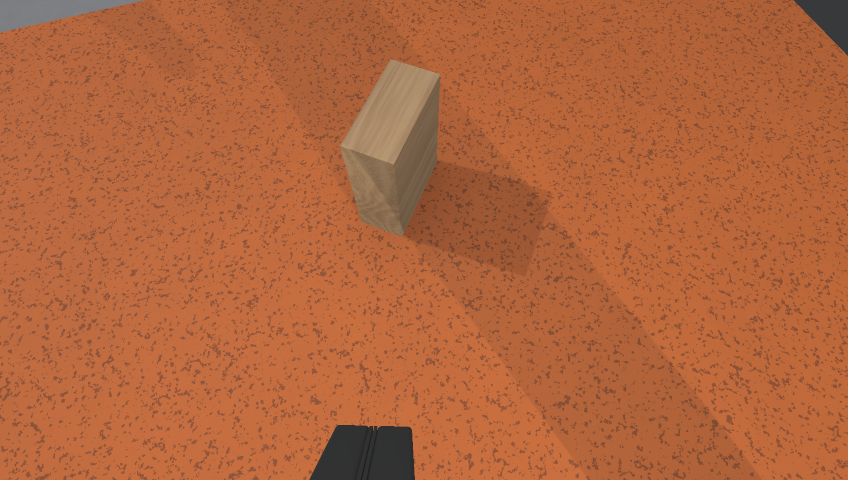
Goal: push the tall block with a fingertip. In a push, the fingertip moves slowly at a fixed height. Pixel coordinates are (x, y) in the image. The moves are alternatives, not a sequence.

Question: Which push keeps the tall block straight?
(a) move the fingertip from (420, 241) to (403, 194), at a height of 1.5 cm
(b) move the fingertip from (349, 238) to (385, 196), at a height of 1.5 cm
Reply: (b)

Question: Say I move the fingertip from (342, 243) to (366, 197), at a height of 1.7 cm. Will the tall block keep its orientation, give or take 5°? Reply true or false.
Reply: false

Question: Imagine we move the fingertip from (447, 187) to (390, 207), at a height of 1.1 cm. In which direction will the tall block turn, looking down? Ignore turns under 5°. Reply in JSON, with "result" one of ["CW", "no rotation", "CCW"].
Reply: {"result": "CW"}
